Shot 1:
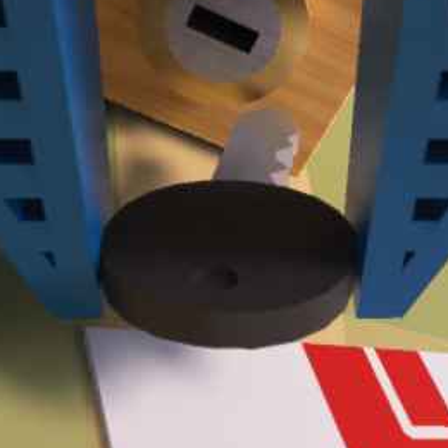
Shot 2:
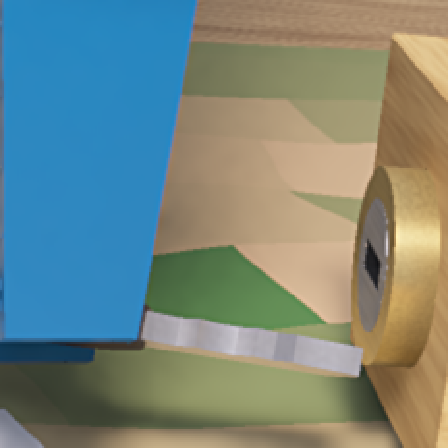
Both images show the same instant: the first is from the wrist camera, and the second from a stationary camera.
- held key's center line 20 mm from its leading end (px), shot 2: (164, 331)
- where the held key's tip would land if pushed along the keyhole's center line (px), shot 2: (381, 364)
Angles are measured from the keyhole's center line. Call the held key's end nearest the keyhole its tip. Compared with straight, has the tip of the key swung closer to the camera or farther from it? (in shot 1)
farther
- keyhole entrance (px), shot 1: (222, 29)
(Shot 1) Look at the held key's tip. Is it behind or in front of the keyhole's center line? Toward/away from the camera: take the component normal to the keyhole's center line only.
behind
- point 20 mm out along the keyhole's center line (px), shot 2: (184, 253)
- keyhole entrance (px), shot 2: (372, 264)
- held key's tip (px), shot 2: (360, 363)
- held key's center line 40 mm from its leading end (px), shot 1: (215, 294)
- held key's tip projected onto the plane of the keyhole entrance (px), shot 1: (275, 109)
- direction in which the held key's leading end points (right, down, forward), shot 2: [0.97, 0.19, 0.14]
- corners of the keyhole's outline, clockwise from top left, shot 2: (367, 238), (382, 263), (378, 292), (363, 266)
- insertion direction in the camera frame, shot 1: [0.05, -0.58, 0.81]
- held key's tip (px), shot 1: (275, 118)
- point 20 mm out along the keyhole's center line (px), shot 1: (212, 110)
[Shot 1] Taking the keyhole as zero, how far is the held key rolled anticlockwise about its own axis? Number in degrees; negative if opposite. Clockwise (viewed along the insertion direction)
25
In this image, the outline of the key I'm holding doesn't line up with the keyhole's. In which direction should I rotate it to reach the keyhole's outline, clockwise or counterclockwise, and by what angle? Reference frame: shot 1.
Clockwise, 25°.
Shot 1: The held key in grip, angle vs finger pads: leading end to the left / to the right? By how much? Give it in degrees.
right, 10°
